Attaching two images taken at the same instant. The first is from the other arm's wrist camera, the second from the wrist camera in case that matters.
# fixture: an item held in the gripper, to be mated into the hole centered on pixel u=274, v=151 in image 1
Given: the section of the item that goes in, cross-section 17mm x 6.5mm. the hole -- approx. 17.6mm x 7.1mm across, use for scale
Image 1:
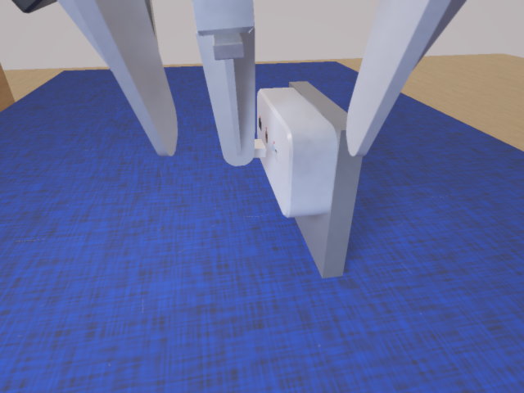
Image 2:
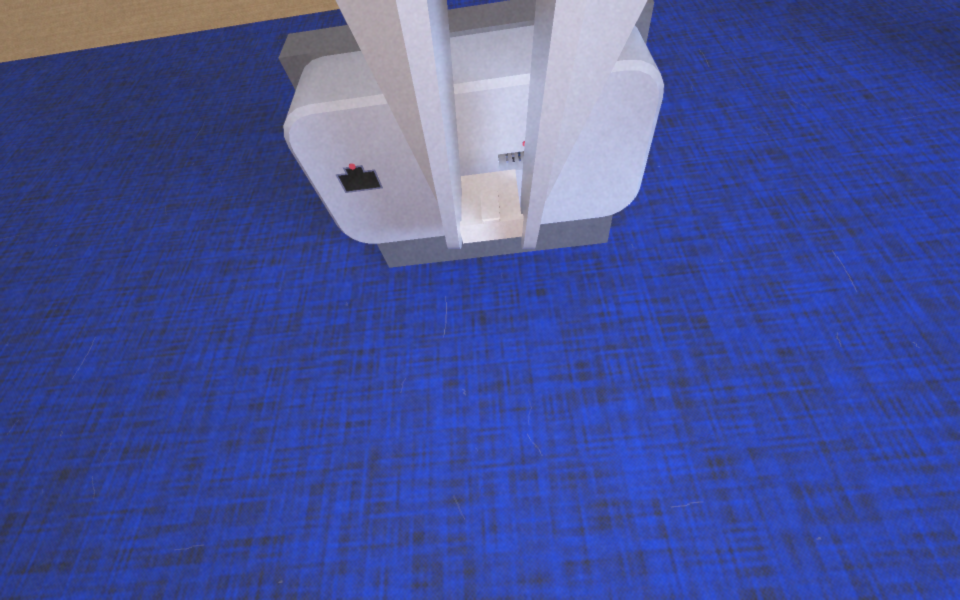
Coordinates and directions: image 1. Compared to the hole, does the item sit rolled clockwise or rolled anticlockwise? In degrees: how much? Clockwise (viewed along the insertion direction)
0 deg
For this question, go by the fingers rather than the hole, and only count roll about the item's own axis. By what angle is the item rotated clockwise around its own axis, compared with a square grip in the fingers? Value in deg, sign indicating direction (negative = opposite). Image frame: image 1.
-7
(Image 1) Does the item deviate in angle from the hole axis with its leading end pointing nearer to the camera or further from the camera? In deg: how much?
further, 1 deg
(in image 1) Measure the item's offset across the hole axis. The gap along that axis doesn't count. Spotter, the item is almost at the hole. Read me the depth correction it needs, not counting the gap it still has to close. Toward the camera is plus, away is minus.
+12.3 mm
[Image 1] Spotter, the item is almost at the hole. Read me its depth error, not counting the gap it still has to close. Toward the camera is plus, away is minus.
-12.3 mm
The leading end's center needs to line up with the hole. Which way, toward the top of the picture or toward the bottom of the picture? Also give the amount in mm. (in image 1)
down, 3.0 mm
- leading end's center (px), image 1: [264, 147]
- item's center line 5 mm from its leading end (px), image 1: [256, 148]
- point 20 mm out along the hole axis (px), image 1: [244, 153]
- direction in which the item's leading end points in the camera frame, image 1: [0.98, -0.05, 0.17]
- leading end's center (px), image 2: [489, 180]
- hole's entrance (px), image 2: [526, 160]
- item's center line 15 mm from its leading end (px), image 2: [491, 213]
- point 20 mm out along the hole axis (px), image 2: [533, 205]
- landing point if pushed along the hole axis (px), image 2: [488, 170]
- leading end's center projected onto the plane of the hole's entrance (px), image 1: [270, 147]
